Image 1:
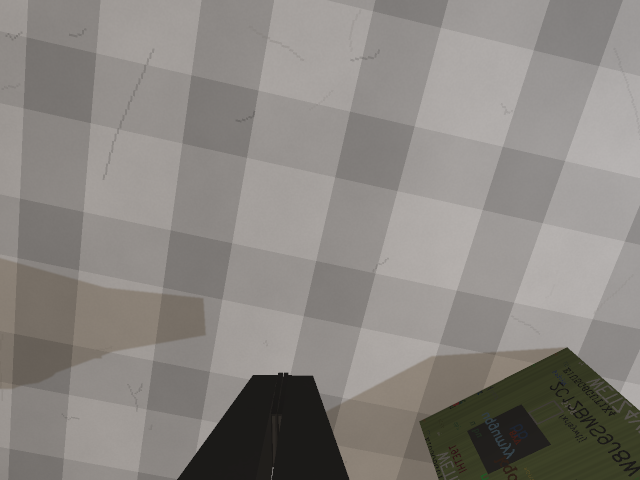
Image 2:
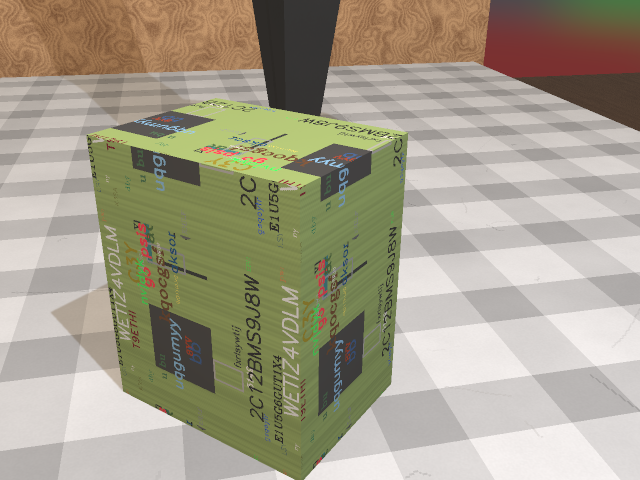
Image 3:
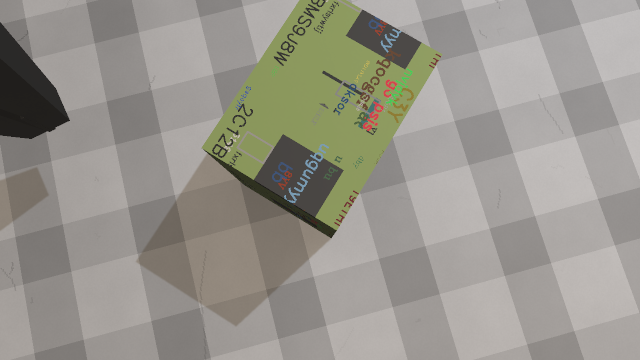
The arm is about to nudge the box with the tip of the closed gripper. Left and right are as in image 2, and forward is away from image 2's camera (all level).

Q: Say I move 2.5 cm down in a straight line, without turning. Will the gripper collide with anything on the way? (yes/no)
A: no
